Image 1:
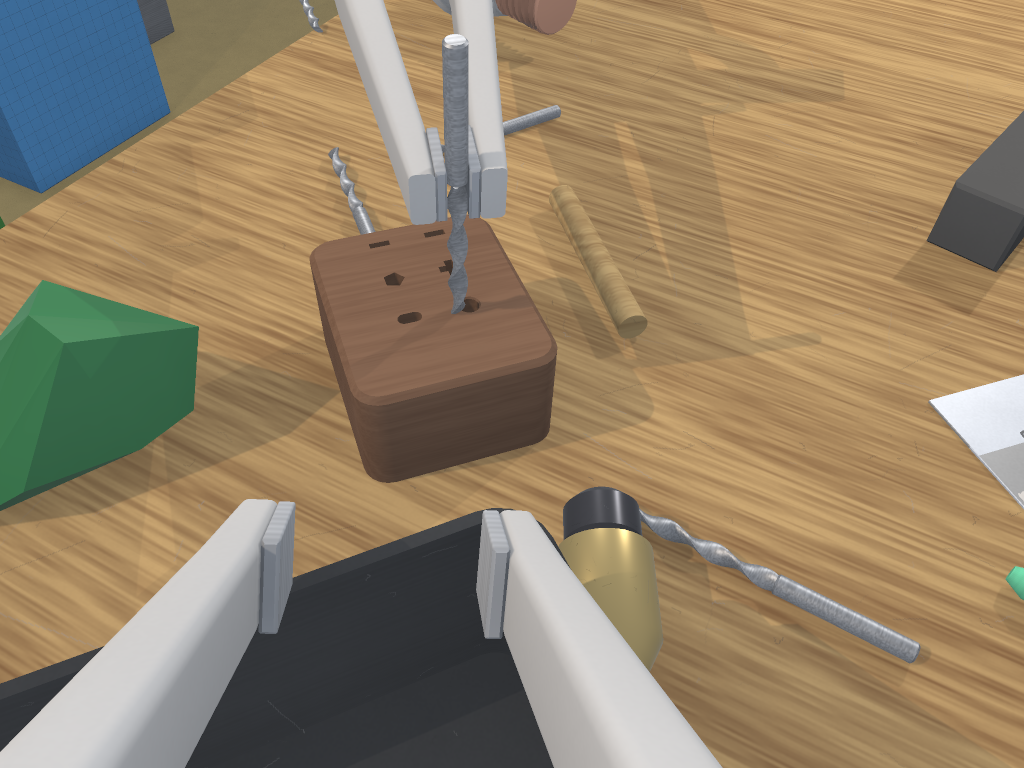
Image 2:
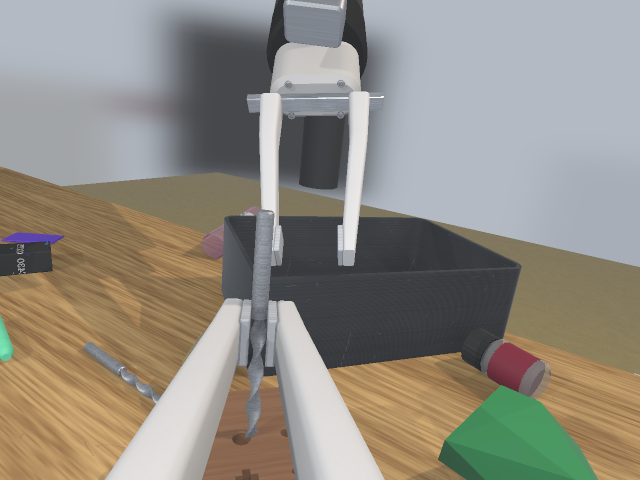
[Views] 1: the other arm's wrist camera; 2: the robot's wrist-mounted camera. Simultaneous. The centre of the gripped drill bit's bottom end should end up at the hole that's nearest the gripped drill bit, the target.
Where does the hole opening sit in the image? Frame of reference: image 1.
(469, 304)
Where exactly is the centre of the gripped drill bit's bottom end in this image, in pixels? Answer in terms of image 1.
(458, 308)
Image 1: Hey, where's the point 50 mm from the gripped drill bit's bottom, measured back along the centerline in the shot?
(456, 137)
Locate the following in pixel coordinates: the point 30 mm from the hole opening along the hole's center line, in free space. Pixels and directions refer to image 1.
(467, 204)
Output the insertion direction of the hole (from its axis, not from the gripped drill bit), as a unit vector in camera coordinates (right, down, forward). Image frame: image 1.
[-0.02, 0.67, 0.74]
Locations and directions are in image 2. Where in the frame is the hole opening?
(241, 438)
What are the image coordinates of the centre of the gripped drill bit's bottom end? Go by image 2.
(251, 434)
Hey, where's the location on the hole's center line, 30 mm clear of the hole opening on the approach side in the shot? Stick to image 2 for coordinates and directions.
(246, 353)
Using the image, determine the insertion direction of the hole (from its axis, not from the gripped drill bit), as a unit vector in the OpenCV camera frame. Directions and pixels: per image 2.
[-0.10, 0.95, 0.29]
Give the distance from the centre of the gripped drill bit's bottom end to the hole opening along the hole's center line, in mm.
0.3 mm
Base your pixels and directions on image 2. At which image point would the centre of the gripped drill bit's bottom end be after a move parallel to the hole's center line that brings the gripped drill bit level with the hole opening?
(251, 434)
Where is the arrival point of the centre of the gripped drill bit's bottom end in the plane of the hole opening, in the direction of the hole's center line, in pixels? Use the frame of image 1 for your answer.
(458, 309)
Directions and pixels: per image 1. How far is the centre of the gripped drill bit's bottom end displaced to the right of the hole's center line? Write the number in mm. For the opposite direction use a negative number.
-2.8
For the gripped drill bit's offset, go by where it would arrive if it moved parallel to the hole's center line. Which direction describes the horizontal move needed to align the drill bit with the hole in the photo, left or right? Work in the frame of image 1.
Right
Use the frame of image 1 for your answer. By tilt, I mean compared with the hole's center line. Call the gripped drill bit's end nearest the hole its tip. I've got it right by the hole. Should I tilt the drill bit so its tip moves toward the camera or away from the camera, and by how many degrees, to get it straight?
Tip toward the camera, 4°
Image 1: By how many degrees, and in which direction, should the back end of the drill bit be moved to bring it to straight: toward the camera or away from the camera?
4°, away from the camera
